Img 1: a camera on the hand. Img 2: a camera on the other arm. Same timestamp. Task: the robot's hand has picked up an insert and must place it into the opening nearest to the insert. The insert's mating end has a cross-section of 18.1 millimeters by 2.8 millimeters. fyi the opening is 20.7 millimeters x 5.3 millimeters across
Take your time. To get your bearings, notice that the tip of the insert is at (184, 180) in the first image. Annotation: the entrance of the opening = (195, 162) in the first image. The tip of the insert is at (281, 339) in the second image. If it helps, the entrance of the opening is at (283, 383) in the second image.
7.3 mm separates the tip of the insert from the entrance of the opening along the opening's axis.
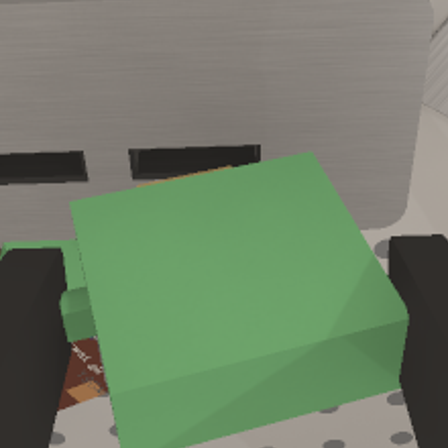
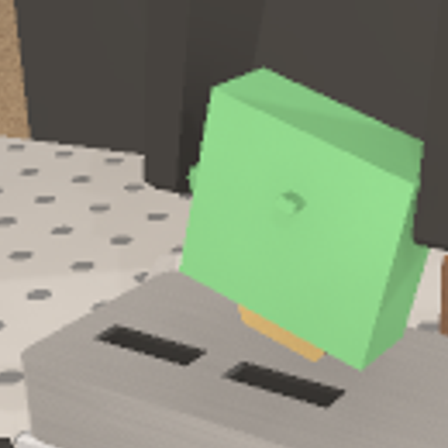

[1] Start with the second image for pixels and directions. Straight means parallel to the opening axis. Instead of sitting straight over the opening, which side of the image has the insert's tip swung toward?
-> Left
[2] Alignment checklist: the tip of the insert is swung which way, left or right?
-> left
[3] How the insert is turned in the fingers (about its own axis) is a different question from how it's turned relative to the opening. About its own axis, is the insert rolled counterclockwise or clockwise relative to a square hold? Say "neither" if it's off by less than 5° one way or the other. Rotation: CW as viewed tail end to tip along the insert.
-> neither
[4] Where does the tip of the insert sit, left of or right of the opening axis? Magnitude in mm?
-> 0 mm
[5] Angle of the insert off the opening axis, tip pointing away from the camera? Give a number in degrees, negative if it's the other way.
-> 8.5
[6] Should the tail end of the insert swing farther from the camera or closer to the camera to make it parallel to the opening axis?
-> farther
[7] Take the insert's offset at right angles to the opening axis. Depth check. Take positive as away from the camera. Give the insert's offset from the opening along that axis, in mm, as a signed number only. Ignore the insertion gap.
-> +3
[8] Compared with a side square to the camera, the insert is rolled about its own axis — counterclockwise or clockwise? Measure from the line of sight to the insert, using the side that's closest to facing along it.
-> clockwise
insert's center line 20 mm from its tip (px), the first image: (218, 266)
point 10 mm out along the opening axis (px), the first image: (194, 201)
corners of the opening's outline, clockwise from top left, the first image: (133, 152), (256, 148), (256, 172), (136, 176)
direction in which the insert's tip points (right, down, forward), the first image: [-0.28, -0.60, 0.75]
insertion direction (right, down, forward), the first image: [-0.02, -0.63, 0.78]
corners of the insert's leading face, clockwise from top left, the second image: (242, 322), (250, 317), (321, 357), (314, 362)
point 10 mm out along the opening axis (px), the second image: (281, 332)
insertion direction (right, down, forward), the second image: [0.01, 0.90, 0.43]
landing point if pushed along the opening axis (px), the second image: (282, 376)
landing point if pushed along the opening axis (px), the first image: (185, 152)
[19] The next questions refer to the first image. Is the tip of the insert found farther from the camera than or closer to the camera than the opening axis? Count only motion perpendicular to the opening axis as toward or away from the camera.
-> closer
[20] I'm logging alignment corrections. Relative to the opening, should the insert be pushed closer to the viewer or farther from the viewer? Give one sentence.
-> It should be pushed farther from the viewer.
